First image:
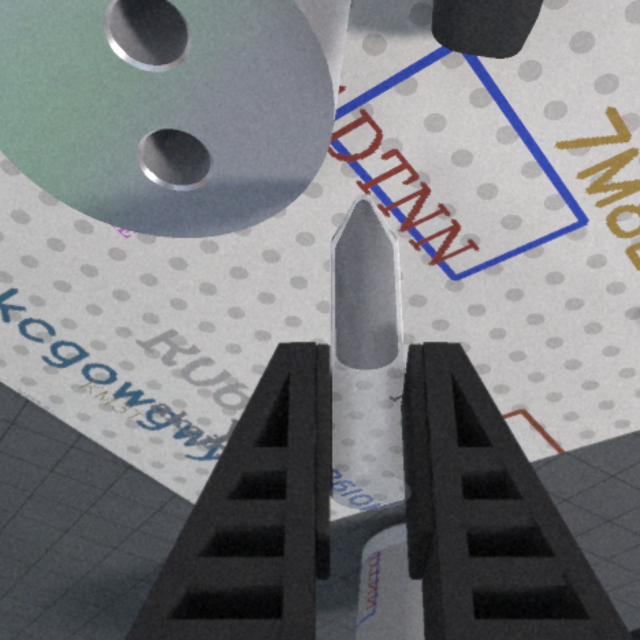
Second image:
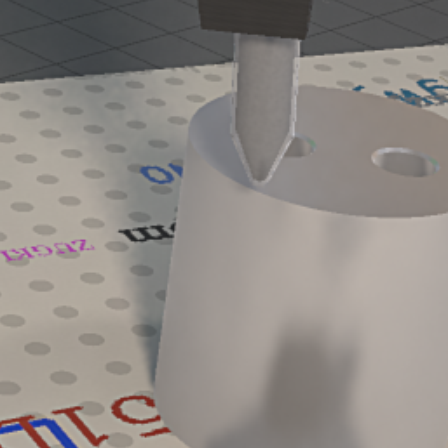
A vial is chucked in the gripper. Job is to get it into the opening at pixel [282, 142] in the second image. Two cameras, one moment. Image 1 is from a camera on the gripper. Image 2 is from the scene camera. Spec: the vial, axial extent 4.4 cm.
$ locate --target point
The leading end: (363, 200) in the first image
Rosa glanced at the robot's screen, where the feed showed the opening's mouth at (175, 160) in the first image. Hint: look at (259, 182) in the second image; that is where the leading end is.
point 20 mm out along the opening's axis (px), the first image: (145, 265)
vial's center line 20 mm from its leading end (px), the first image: (366, 320)
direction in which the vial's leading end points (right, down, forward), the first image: [0.00, -0.86, 0.51]
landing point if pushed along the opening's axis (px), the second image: (254, 212)
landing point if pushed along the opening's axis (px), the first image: (365, 177)

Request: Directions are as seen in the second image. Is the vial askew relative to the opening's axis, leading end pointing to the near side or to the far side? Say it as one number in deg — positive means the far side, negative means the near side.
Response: 5

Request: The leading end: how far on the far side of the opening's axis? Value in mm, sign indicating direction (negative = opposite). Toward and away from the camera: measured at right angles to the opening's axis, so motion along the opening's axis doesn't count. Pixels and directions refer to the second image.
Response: -26.1

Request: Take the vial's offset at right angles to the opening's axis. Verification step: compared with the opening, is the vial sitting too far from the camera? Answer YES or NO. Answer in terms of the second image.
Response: NO

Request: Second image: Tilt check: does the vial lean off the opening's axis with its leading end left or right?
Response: right

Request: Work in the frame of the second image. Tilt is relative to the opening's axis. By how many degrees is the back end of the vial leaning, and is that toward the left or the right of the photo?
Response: 5°, toward the left.
